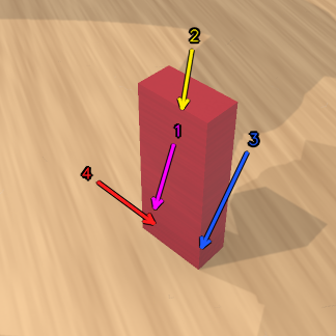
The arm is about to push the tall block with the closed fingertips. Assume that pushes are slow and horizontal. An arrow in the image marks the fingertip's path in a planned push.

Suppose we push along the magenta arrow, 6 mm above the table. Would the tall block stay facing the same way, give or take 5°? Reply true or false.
false
